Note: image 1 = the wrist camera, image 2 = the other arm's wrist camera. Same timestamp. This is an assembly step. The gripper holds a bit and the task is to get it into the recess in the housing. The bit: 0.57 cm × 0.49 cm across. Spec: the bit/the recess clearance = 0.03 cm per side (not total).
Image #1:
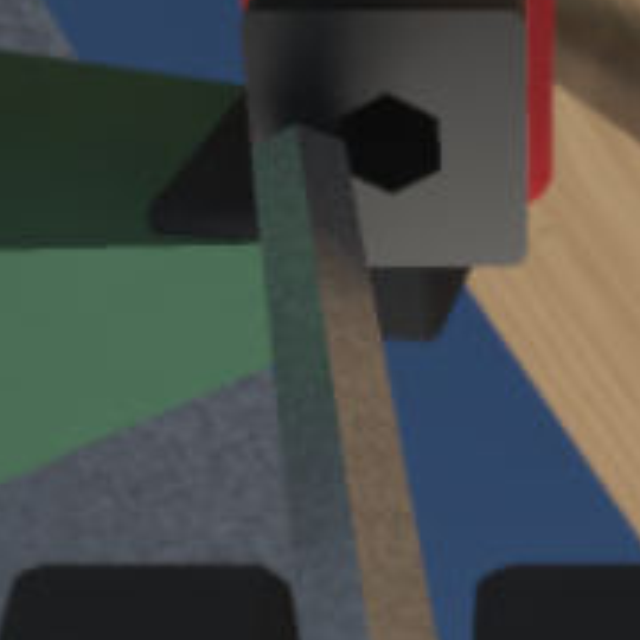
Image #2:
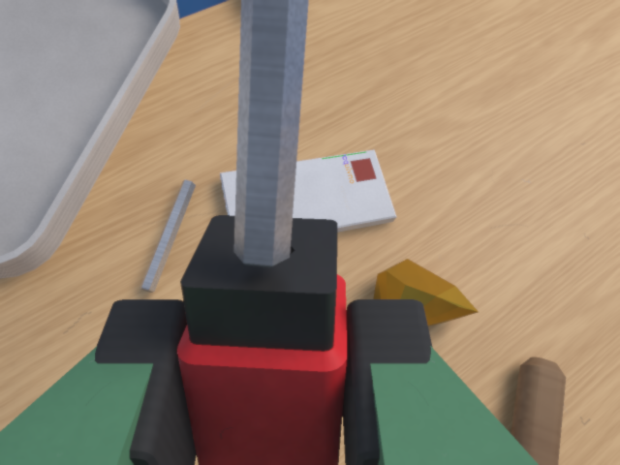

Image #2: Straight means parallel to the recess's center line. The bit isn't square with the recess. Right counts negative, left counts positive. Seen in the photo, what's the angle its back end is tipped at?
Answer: -5°
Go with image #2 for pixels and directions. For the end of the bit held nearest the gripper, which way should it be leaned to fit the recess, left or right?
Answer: left
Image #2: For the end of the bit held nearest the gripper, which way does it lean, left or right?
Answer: right
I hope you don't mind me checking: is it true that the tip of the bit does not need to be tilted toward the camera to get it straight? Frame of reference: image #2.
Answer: Yes
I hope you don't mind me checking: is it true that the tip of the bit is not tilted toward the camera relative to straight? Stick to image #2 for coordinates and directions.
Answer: No
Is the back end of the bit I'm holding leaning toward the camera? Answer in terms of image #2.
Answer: No.
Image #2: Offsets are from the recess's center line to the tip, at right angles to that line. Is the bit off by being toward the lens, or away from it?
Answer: Toward the lens, 4.7 mm.
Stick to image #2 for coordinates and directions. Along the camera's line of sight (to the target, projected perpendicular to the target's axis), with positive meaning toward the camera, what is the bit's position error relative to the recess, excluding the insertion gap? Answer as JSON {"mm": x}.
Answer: {"mm": 4.7}
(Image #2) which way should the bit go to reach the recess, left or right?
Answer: right
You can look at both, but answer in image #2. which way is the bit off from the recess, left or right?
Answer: left
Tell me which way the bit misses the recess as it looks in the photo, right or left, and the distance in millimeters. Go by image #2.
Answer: Left, 0.6 millimeters
